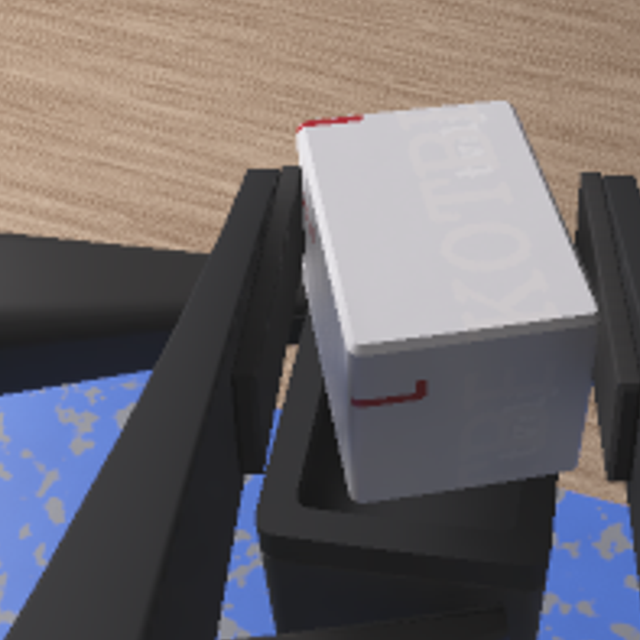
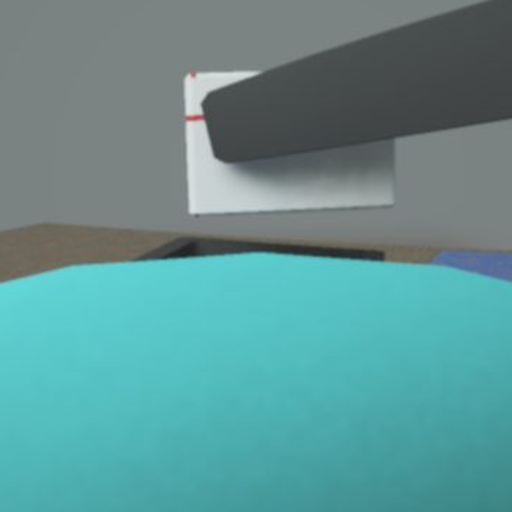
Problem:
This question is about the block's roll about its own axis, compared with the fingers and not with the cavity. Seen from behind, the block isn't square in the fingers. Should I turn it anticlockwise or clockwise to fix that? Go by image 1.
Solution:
clockwise
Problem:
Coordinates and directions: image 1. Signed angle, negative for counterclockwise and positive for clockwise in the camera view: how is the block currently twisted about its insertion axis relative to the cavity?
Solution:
-20°
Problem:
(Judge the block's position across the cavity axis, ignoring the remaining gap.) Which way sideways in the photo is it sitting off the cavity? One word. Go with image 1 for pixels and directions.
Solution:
right
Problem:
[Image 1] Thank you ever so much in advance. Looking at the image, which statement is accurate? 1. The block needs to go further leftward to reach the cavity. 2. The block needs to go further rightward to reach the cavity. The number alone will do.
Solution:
1
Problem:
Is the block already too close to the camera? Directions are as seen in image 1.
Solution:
Yes
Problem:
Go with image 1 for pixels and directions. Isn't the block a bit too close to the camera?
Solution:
Yes
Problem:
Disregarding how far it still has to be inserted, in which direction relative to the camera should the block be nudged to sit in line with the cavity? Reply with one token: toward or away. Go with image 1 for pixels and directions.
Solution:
away
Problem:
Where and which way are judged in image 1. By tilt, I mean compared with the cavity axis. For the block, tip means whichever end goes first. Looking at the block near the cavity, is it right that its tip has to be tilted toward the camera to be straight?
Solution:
No
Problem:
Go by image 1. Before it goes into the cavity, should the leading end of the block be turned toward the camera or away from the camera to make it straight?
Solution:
away
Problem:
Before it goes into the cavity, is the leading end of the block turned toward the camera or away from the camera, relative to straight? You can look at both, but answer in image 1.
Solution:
toward
